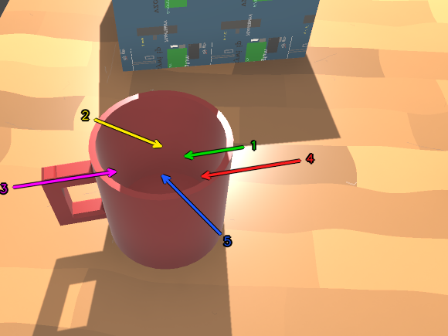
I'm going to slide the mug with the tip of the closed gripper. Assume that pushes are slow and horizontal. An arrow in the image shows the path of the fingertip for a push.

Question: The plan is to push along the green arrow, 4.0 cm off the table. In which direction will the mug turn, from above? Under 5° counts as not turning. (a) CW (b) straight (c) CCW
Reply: c
